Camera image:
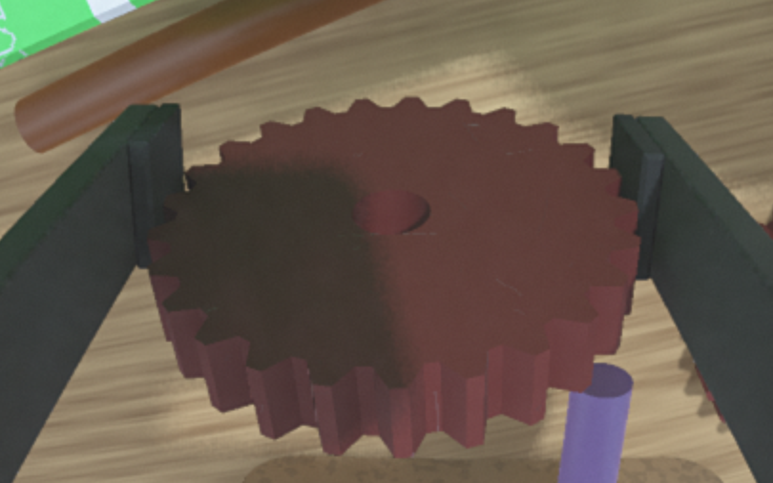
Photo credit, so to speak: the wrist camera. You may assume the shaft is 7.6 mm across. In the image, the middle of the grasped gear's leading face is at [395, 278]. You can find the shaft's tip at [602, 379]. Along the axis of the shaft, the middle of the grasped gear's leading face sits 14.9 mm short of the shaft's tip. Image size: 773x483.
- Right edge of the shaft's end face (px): [633, 381]
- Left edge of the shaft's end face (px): [571, 378]
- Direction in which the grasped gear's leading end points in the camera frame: [0.04, 0.84, 0.54]
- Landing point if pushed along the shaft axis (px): [395, 388]

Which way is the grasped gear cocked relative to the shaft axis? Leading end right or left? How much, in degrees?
Right, 1.9°

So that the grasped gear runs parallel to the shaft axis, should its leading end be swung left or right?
Left

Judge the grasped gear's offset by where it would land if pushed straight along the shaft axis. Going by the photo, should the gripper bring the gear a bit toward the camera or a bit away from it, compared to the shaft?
A bit away from the camera, 4.6 mm.

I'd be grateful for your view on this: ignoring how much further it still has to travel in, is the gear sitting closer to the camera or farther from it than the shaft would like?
closer

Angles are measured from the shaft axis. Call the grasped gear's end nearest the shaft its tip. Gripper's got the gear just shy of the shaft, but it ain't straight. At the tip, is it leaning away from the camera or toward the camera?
Away

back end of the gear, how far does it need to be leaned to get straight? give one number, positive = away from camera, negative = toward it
+10.0°
